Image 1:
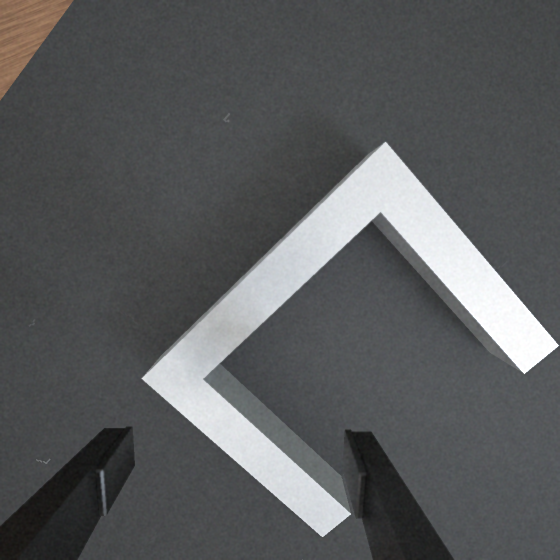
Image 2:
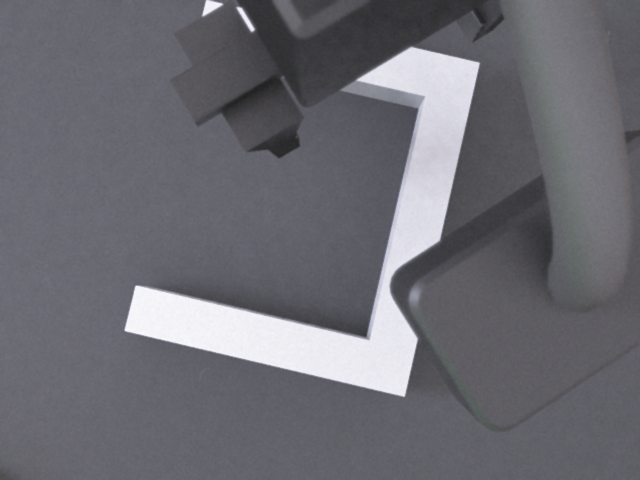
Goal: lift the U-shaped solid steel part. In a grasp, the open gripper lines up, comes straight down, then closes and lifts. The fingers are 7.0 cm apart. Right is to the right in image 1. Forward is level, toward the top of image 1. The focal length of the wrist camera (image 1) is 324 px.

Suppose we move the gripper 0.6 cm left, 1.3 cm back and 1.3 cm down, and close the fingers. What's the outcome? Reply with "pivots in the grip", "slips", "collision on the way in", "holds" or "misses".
misses

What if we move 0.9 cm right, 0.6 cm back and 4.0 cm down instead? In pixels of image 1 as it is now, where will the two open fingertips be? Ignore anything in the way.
[192, 397] and [344, 399]

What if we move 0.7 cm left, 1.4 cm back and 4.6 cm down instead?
[162, 406] and [307, 408]

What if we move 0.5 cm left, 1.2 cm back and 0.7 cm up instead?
[112, 495] and [331, 498]

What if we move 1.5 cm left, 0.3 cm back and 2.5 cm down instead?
[123, 411] and [293, 413]
